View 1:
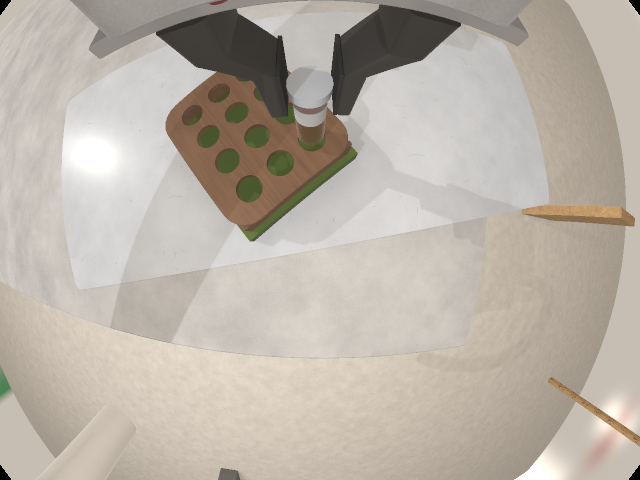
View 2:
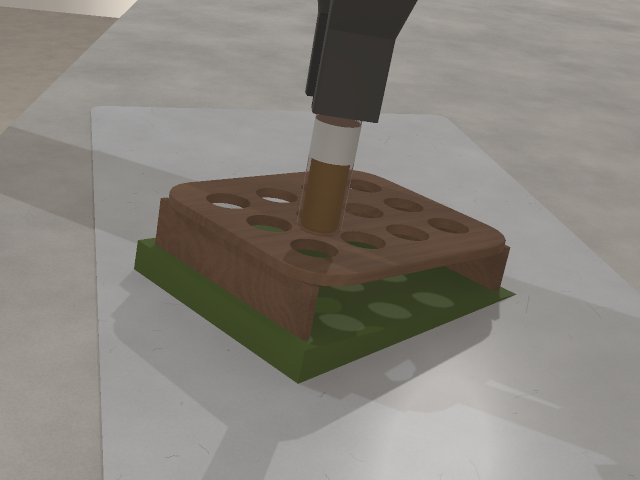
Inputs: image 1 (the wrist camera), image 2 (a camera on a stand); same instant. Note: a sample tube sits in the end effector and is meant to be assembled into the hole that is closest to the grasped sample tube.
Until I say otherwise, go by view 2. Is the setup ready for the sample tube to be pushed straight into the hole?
Yes. It's lined up and straight, so guide it straight in.
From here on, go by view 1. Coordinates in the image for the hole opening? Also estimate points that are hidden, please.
[311, 138]
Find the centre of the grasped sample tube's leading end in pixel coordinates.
[310, 133]
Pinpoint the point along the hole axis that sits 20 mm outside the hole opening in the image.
[311, 124]
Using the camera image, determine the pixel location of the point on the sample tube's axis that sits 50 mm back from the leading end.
[309, 85]
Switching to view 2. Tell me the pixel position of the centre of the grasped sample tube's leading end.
[318, 229]
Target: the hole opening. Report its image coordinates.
[314, 248]
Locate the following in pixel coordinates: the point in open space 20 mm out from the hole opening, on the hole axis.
[324, 193]
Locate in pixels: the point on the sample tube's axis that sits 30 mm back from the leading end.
[334, 144]
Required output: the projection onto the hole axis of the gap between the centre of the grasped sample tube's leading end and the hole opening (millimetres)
7 mm
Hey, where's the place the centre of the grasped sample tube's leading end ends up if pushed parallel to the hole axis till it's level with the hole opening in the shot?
[315, 247]
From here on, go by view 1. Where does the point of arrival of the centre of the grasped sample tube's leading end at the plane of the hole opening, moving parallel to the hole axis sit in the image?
[311, 138]
